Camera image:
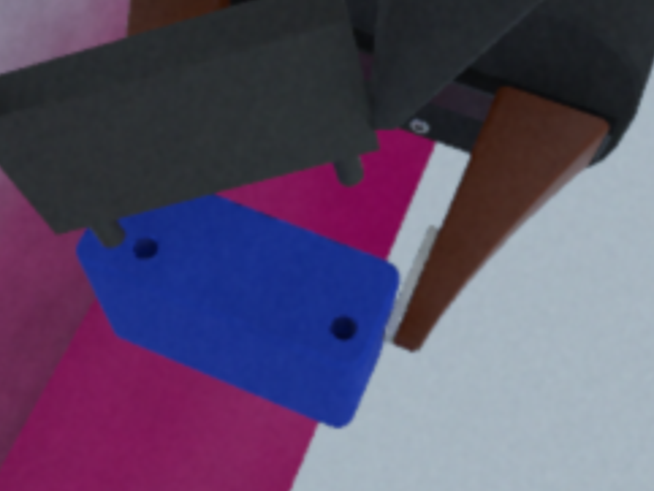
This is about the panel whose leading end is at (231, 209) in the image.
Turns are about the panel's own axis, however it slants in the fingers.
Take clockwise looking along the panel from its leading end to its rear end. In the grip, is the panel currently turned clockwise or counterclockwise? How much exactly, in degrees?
8° clockwise

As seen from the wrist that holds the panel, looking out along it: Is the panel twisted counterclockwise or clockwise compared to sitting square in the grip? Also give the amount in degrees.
8° counterclockwise

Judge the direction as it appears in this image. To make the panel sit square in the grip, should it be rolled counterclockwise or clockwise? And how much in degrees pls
8° clockwise
